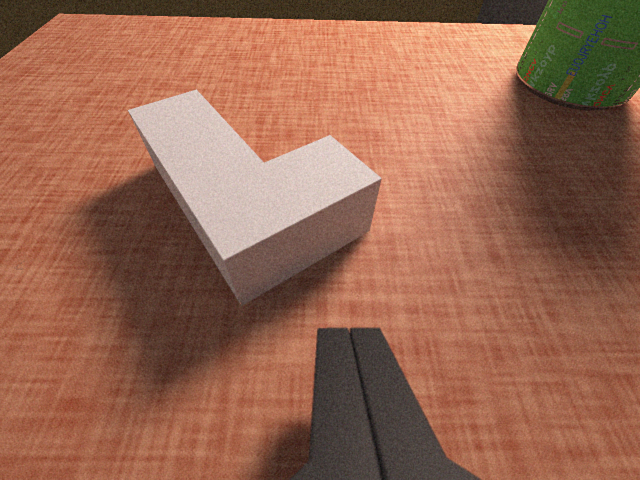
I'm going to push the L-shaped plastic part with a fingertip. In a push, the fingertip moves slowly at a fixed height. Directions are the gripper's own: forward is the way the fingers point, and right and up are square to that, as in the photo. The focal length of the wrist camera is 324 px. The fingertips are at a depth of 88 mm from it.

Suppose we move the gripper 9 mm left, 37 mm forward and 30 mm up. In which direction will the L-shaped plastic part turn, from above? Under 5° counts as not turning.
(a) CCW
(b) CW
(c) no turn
a

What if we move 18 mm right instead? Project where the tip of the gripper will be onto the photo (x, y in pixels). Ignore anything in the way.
(416, 349)
